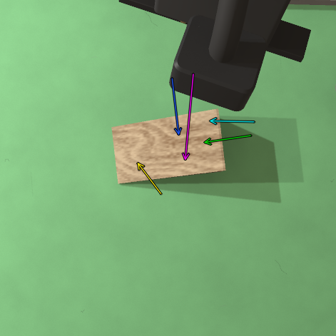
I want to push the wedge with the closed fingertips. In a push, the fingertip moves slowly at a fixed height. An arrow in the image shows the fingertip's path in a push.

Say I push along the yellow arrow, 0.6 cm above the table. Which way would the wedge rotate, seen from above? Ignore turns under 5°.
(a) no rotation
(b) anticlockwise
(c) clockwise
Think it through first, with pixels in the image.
The push goes from (161, 193) to (138, 163).
In the image, it goes mostly up.
The center of mass is at (181, 146).
The push's line passes left of the center of mass.
Pushing up, left of the center of mass, turns it clockwise.
Answer: c
